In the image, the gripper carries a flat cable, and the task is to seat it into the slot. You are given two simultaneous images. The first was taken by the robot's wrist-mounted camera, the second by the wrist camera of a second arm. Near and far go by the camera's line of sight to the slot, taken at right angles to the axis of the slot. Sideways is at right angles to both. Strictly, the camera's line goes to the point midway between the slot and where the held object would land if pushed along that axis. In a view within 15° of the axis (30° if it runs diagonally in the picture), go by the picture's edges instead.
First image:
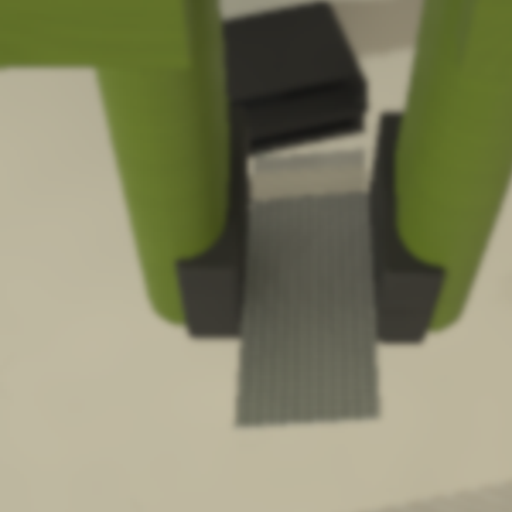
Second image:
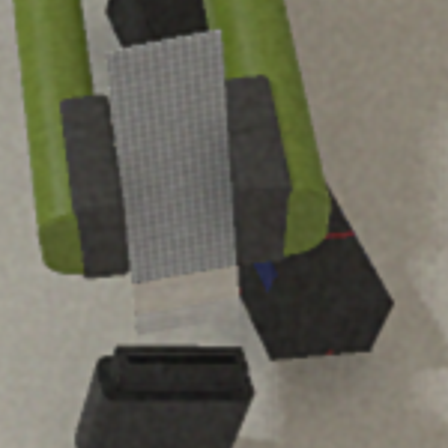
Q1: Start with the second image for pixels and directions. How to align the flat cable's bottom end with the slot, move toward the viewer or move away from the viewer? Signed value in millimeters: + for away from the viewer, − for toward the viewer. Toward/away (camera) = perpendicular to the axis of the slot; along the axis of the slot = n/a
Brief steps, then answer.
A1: The second image: tip at x=188, y=325, slot at x=181, y=358
The first image: tip at x=309, y=154, slot at x=299, y=134
Let g be the gap along the axis, d the offset away from the second image's camera, and s the offset to the right in the second image
s ≈ -0.7 mm
In the second image it looks 5.0 mm out along the axis: 0.66 g + 0.76 d = 5.0
In the first image it looks 3.0 mm out along the axis: 0.7 g - 0.56 d + 0.45 s = 3.0
Solving: g = 5.9 mm, d = 1.5 mm
So: -1.5
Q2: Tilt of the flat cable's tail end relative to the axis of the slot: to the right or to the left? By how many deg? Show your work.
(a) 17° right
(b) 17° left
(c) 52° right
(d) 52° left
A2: Tip at x=188, y=325
50 mm back along its center line: x=163, y=43
If it were straight, that would be at x=274, y=78
The difference has a component of 118.2 px to the left
At about 7.93 px/mm, that's 118.2 / 7.93 = 14.9 mm
Its tail end leans asin(14.9 / 50) = 17° that way, so its tip points to the right
So: b
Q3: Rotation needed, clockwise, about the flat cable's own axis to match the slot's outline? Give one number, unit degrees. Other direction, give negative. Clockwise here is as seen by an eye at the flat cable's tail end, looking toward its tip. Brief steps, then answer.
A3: Across its tip, its midline runs from x=138, y=334 to x=238, y=316
Matched to the slot, that would run from x=138, y=333 to x=238, y=316
So it's rolled about 1° anticlockwise
So: 1
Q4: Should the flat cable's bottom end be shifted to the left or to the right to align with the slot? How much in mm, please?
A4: right, 0.7 mm
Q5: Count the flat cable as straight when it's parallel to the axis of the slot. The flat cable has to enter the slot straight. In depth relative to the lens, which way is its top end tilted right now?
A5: Away from the lens
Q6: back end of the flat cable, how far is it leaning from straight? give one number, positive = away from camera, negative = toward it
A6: +4°
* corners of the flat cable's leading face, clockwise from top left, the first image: x=254, y=157, x=363, y=148, x=363, y=151, x=255, y=160
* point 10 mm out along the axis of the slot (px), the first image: x=317, y=182
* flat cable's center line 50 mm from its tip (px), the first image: x=307, y=421
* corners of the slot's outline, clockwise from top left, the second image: x=127, y=354, x=233, y=354, x=236, y=362, x=129, y=362
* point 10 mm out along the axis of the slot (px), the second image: x=196, y=316
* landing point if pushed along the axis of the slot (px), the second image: x=179, y=349
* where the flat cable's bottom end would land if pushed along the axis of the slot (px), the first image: x=298, y=126
